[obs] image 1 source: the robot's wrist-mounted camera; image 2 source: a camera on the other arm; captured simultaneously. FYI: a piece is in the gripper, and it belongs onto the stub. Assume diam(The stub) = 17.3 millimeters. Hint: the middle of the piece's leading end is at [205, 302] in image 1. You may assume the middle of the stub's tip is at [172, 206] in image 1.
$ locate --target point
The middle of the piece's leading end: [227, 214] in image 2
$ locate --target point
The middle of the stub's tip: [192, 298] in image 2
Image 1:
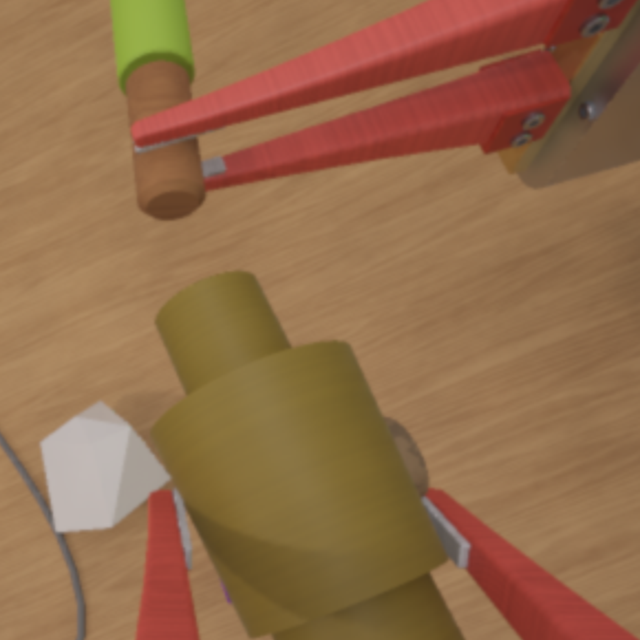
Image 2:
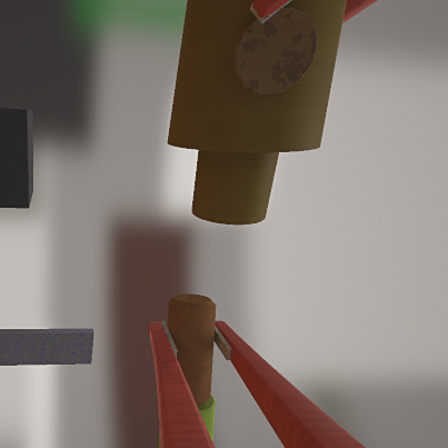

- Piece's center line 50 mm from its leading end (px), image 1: [308, 519]
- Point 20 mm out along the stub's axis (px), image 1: [181, 277]
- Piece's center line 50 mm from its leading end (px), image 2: [254, 44]
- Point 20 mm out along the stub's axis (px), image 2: [194, 245]
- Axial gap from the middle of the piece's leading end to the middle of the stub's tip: 31.4 mm
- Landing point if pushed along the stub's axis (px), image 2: [221, 301]
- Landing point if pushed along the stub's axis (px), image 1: [189, 181]

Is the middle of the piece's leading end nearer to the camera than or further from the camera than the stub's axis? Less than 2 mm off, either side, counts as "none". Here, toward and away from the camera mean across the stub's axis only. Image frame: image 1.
Nearer

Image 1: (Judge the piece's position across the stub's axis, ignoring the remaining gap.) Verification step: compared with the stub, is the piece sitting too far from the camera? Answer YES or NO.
NO

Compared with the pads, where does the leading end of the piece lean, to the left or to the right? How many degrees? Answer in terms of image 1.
Left, 20 deg

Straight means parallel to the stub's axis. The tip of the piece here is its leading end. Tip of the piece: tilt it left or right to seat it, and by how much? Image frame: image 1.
Right by 16°

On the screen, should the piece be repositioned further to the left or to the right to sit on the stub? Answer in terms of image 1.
It should be repositioned further to the left.

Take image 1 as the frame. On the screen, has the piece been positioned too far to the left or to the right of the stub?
It has been positioned too far to the right.
